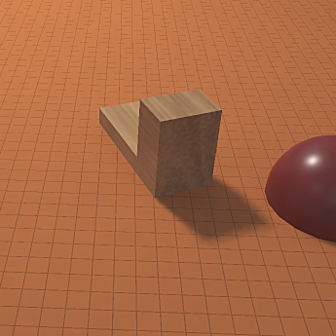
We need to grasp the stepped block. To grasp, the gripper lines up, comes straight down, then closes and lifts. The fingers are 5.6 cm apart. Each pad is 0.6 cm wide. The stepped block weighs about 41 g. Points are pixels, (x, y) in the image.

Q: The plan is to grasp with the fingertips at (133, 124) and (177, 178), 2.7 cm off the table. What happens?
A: It's held firmly, and lifts cleanly.
